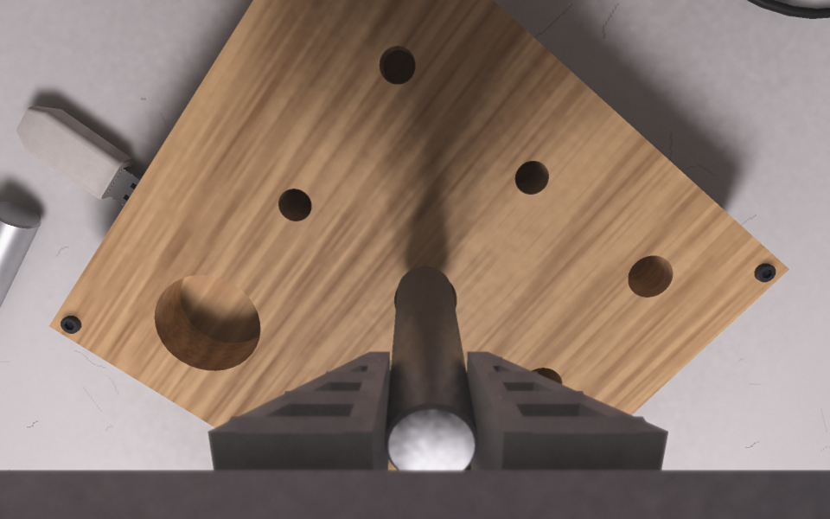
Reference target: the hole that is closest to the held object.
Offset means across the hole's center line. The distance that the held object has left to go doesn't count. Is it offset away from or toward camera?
Toward
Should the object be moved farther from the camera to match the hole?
Yes
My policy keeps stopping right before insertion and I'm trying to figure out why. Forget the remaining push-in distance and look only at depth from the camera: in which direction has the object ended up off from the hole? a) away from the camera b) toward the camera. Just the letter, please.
b
